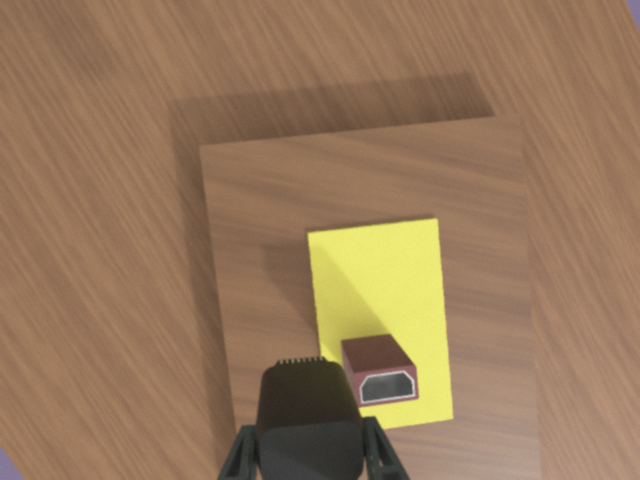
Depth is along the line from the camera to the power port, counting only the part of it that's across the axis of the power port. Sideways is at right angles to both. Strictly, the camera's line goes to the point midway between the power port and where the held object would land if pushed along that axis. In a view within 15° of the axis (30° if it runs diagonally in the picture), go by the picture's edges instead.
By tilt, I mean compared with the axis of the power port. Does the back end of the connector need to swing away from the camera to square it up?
Yes
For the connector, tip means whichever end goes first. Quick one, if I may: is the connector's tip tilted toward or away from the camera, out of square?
Away
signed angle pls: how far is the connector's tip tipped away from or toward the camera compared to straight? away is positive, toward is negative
+2°
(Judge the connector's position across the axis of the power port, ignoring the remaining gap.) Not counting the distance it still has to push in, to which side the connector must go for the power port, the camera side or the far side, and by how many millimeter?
To the far side, 32.5 mm.
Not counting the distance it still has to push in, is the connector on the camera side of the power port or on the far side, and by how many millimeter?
On the camera side, 32.5 mm.
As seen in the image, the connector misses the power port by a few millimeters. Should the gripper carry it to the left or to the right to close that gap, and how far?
To the right, 25.8 mm
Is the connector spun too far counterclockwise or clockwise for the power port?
Clockwise
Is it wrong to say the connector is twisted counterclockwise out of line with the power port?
Yes
